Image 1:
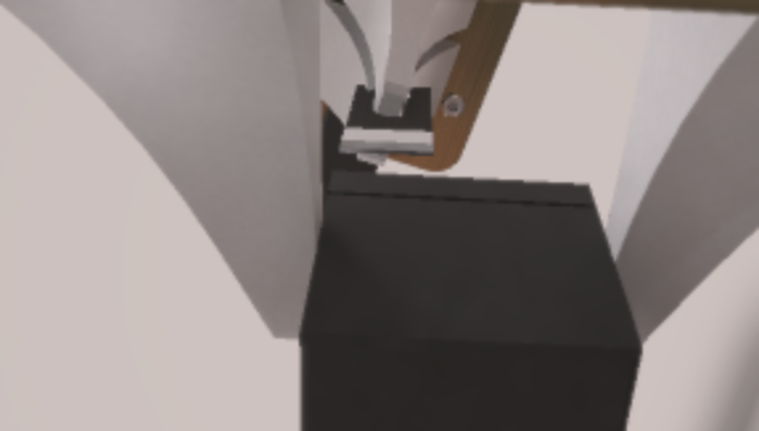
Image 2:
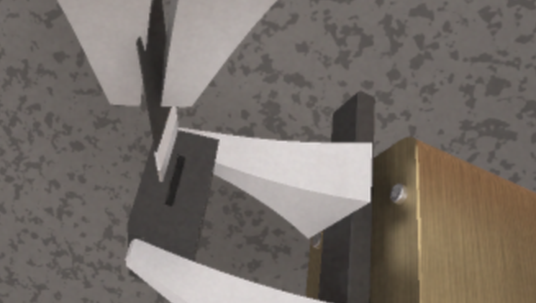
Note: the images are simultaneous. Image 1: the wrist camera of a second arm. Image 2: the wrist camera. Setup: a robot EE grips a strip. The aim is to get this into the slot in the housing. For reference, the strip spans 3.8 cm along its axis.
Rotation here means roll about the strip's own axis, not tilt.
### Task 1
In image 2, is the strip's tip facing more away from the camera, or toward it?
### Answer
away

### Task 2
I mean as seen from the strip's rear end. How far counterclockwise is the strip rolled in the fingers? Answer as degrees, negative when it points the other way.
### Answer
-16.4
